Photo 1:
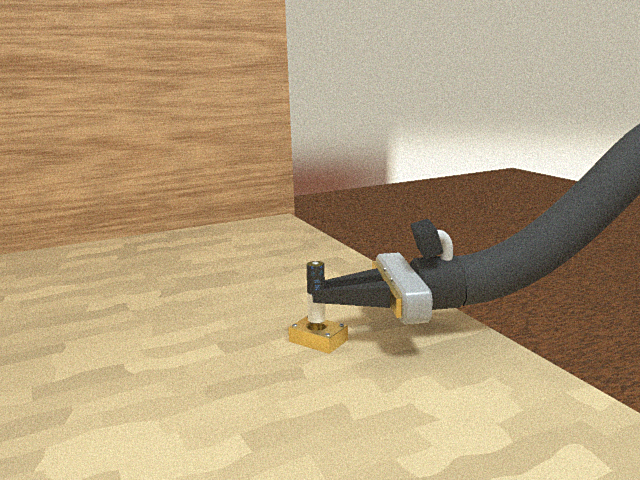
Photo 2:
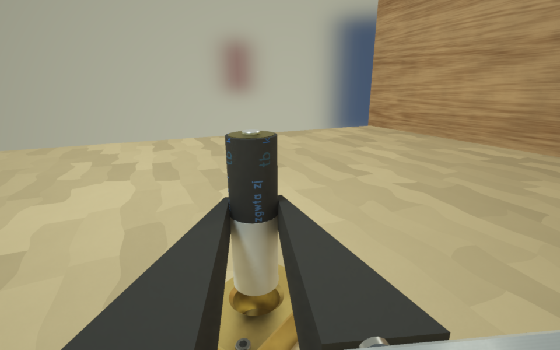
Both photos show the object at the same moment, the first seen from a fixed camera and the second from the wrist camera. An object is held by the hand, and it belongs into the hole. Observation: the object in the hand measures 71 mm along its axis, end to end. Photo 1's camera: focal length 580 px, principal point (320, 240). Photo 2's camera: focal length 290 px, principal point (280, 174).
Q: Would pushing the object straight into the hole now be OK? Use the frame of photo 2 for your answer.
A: Yes. It's lined up and straight, so slide it straight in.
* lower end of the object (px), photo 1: (316, 319)
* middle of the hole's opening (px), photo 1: (316, 325)
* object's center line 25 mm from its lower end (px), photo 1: (316, 299)
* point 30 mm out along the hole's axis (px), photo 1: (315, 302)
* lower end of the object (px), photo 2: (256, 281)
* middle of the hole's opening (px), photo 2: (256, 295)
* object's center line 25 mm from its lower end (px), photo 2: (254, 234)
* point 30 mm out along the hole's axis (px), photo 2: (254, 239)
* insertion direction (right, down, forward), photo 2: [0.01, 0.96, 0.29]
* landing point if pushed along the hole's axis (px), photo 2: (256, 295)
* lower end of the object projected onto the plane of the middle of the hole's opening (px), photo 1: (317, 325)
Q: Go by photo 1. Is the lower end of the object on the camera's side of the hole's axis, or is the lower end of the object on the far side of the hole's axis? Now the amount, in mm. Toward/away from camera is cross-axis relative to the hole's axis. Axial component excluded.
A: 0.1 mm to the far side
